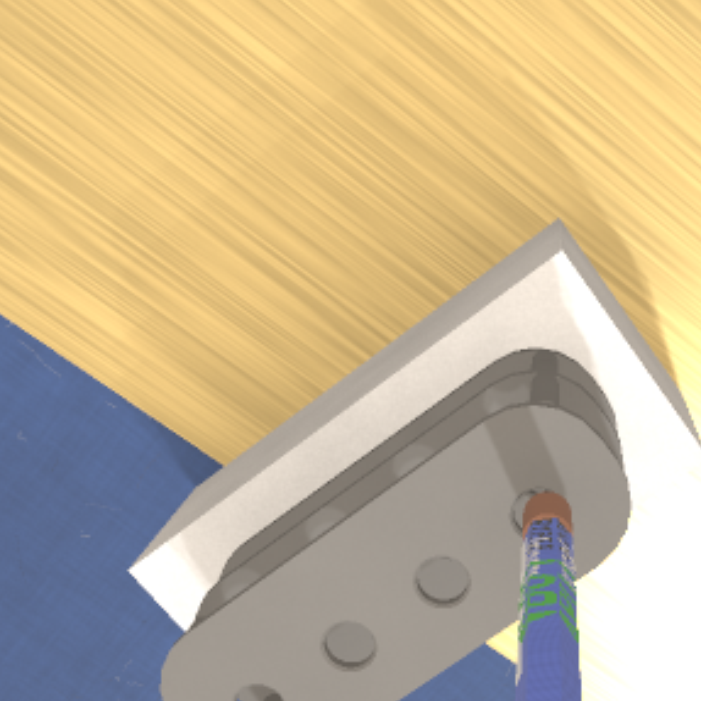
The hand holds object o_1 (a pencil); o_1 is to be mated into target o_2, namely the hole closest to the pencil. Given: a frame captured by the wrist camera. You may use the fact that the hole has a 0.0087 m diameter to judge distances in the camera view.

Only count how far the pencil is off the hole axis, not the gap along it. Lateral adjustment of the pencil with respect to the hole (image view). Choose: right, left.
Left
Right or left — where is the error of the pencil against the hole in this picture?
Right
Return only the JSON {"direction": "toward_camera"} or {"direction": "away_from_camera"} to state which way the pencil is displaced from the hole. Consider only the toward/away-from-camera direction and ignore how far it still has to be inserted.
{"direction": "toward_camera"}
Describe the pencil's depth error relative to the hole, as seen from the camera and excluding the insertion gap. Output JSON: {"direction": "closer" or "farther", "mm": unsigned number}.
{"direction": "closer", "mm": 1}
